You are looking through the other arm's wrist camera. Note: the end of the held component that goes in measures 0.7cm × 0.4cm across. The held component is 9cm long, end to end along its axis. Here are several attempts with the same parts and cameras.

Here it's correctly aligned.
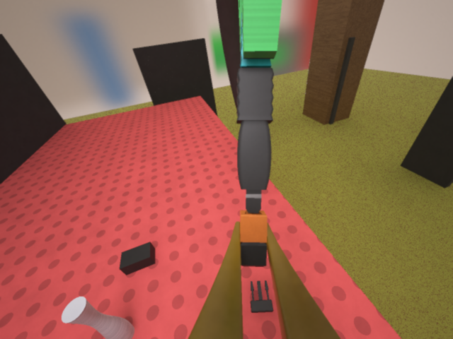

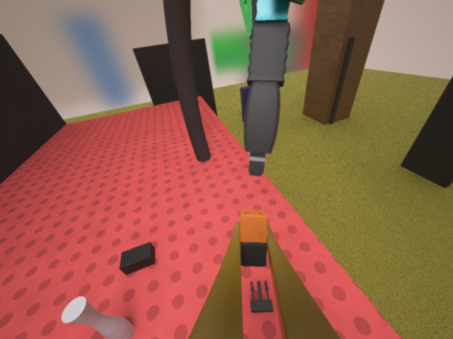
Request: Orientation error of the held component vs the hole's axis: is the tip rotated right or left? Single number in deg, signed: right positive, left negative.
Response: -5
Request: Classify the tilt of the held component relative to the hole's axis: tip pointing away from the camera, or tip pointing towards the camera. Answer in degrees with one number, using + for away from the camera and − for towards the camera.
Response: 6
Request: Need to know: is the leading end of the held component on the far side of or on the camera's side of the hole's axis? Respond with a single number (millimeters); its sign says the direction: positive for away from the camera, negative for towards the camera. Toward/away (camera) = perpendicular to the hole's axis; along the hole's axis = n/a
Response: 3.0
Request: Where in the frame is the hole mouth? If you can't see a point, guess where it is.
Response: [252, 212]
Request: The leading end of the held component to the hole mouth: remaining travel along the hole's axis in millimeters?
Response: 17.1 mm

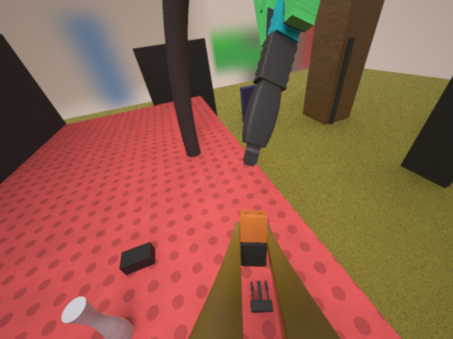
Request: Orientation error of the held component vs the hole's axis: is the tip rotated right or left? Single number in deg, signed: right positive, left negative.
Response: -14
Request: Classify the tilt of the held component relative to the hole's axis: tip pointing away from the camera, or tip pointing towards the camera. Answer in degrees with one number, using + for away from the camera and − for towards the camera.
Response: -2
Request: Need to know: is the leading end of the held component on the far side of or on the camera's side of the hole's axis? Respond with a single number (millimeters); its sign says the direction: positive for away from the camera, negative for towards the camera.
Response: 8.5
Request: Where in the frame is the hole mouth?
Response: [252, 212]
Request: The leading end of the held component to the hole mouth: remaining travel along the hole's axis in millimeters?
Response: 21.7 mm

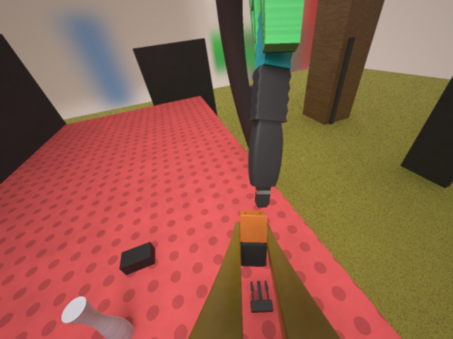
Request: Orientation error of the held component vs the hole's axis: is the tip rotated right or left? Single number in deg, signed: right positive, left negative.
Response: -3
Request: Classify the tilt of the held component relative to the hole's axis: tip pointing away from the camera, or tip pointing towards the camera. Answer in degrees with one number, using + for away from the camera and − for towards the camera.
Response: 5
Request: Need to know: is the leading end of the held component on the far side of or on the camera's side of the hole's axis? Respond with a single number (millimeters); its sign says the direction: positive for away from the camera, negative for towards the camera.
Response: 6.6
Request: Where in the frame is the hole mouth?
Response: [252, 212]
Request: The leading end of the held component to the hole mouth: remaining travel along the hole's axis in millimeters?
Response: 1.1 mm

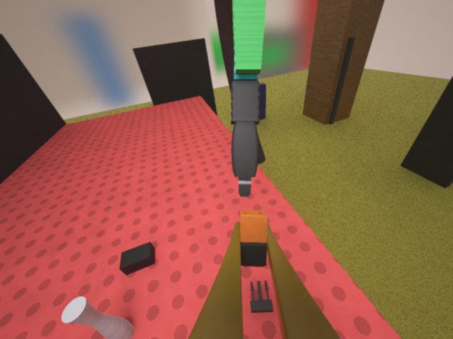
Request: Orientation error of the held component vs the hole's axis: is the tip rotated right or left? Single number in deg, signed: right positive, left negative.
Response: 0
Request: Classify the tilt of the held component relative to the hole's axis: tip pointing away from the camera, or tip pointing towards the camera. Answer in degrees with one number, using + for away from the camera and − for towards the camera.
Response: -2
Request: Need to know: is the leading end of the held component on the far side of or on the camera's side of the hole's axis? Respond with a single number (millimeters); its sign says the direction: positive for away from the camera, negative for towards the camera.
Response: 17.8
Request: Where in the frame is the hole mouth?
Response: [252, 212]
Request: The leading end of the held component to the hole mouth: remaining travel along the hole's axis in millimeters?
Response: 3.9 mm

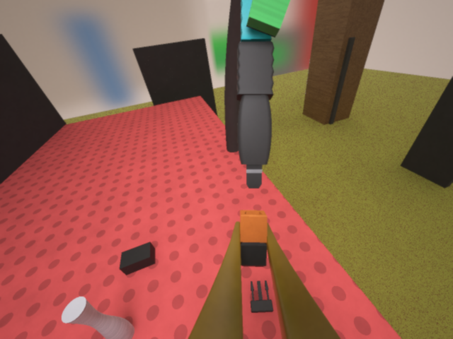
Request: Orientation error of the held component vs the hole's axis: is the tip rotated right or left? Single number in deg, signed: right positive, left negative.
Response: 0
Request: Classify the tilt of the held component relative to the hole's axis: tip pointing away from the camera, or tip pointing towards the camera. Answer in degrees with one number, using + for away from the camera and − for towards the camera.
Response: 0
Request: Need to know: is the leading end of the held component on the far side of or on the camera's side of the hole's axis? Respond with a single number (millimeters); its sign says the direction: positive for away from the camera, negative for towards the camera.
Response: 0.2
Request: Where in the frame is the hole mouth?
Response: [252, 212]
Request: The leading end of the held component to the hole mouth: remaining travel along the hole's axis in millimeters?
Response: 11.4 mm

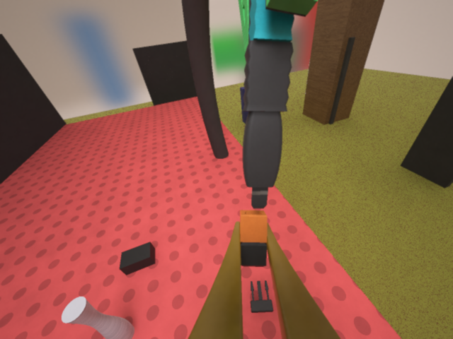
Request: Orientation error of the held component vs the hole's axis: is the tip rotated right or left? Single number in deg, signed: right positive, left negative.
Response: -2
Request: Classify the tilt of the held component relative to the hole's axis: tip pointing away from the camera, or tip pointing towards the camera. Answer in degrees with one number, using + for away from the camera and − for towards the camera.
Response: 14
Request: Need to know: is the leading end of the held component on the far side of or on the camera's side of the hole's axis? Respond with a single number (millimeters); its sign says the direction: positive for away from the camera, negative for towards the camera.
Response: -1.6
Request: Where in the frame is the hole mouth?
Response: [252, 212]
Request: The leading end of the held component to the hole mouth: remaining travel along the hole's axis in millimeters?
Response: 3.0 mm

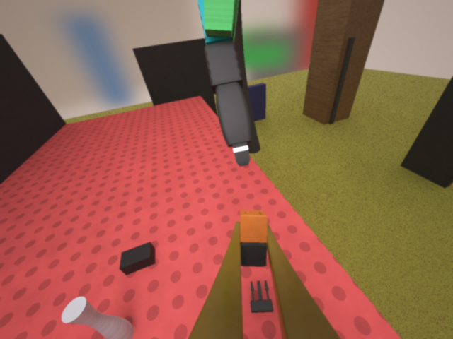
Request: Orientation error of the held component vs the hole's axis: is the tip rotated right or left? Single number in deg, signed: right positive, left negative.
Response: 13
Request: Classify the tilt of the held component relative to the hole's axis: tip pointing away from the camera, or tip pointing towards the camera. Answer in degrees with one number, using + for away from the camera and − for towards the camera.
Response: -8
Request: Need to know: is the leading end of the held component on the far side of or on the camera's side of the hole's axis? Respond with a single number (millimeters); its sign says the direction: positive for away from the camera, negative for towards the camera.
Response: 4.6
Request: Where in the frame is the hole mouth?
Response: [252, 212]
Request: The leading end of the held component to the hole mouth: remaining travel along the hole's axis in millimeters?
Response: 21.7 mm
